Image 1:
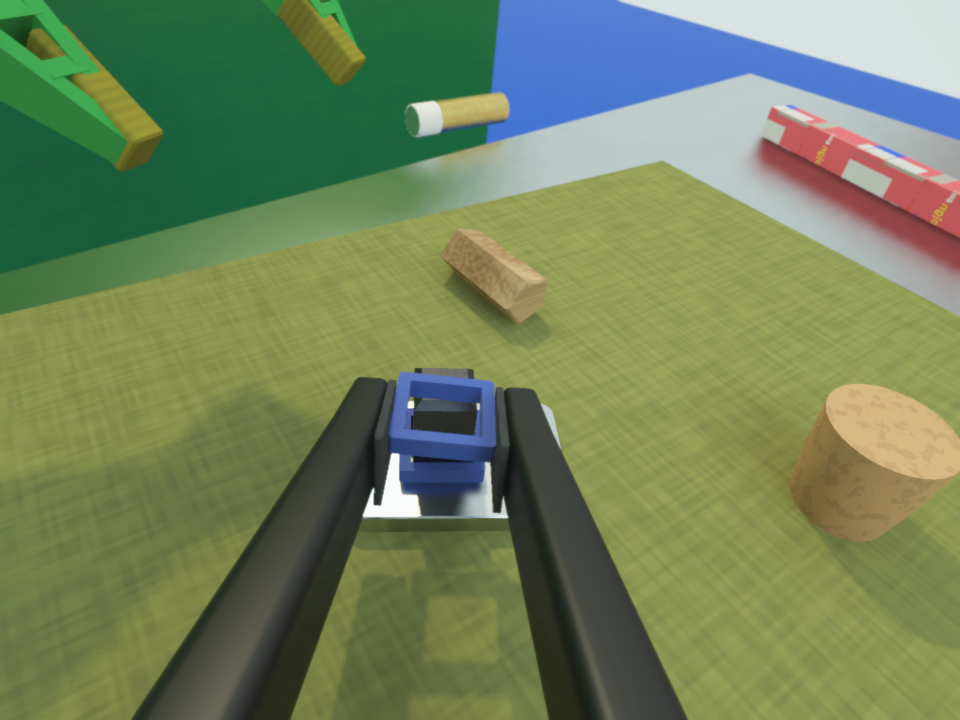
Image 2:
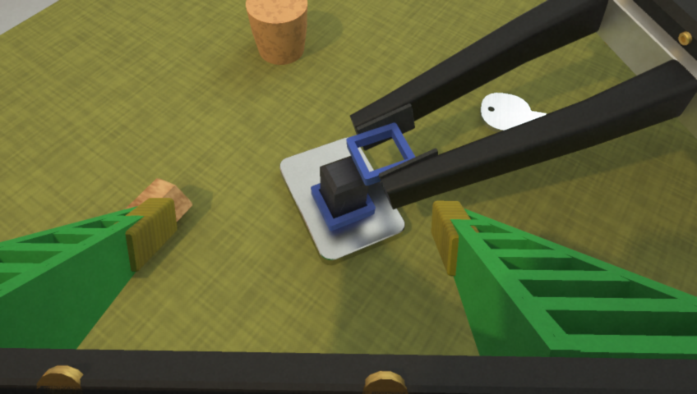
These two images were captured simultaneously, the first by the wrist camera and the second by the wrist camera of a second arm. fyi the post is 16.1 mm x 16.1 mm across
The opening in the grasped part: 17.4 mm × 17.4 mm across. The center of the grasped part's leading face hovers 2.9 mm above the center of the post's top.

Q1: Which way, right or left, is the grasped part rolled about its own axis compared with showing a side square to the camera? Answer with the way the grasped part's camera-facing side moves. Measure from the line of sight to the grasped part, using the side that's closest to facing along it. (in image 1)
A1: Right
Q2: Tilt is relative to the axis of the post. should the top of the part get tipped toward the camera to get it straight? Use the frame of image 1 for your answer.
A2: yes
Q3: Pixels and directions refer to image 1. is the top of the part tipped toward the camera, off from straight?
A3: no
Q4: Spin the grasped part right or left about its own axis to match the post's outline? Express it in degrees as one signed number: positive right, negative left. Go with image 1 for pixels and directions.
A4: 4
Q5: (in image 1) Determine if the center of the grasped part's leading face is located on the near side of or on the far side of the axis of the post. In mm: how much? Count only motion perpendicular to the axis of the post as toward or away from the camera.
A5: Near side, 17 mm
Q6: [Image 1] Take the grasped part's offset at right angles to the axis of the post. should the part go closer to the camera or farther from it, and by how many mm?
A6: farther from the camera, 17 mm
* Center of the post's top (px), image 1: [445, 383]
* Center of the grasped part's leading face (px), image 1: [443, 423]
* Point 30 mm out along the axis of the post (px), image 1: [452, 288]
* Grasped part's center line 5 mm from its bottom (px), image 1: [445, 407]
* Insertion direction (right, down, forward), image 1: [-0.09, 0.76, 0.65]
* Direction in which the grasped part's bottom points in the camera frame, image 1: [-0.13, 0.81, 0.58]
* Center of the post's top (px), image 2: [344, 171]
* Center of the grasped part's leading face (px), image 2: [380, 157]
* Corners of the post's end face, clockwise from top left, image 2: [325, 165], [350, 156], [363, 177], [337, 187]
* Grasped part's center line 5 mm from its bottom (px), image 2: [380, 150]
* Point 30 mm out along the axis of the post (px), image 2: [346, 126]
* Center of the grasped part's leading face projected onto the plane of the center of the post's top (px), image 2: [380, 161]
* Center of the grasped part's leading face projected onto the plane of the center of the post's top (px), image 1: [442, 431]
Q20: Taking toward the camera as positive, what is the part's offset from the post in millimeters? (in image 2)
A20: -8 mm
